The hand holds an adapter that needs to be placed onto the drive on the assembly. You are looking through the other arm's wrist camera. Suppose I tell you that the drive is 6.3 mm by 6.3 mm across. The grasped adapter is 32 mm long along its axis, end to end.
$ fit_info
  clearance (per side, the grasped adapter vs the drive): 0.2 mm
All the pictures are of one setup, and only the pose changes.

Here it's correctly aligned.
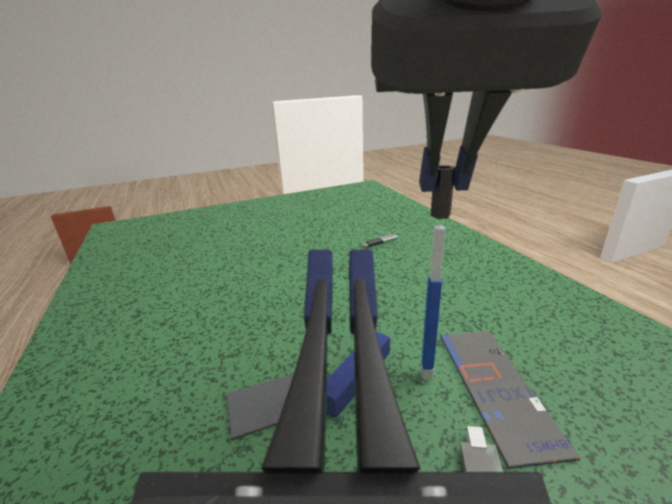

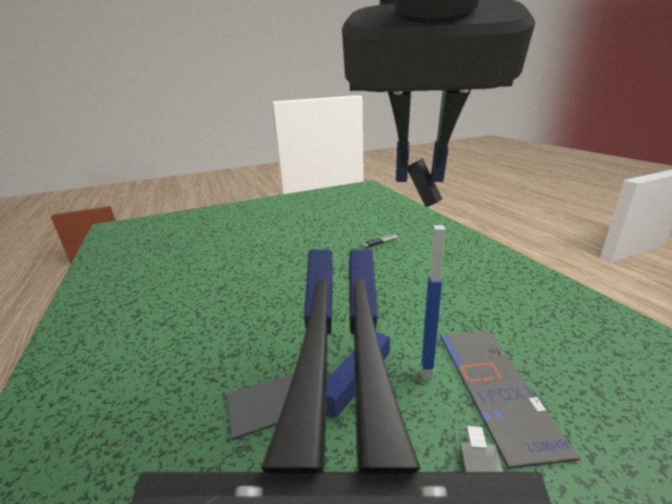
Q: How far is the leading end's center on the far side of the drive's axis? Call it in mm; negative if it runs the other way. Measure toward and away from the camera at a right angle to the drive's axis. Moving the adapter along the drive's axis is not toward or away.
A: 21.0

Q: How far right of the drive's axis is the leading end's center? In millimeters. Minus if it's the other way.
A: -4.9
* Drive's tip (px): (439, 227)
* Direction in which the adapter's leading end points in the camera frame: [0.47, 0.88, 0.12]
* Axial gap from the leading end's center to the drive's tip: 9.4 mm

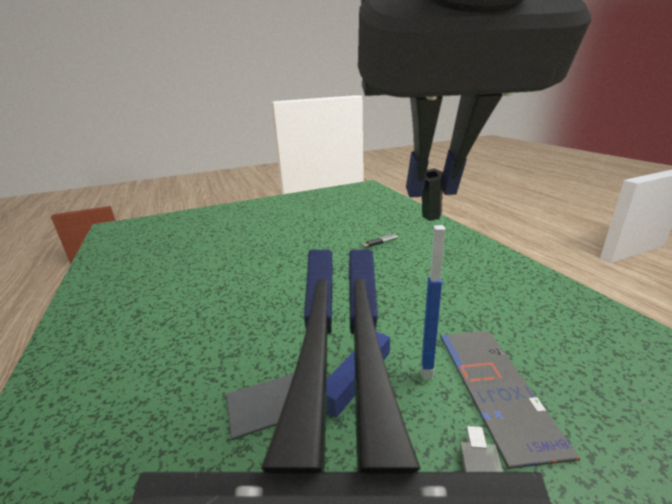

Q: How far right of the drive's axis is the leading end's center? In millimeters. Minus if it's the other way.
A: -5.3
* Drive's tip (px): (439, 227)
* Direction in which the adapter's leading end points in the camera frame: [0.18, 0.69, 0.70]
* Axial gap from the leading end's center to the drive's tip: 8.8 mm

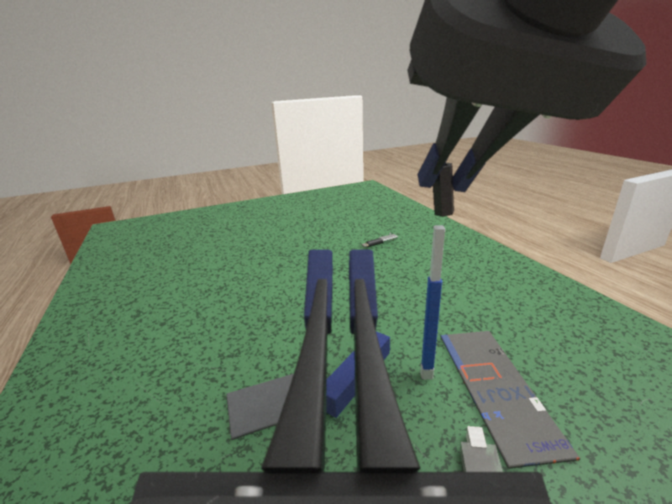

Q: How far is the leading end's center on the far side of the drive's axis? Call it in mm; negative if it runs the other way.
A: 1.1

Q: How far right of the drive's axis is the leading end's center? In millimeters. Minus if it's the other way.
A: 2.4
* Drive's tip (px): (439, 227)
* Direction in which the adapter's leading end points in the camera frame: [0.17, 0.89, 0.43]
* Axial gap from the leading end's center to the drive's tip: 9.8 mm
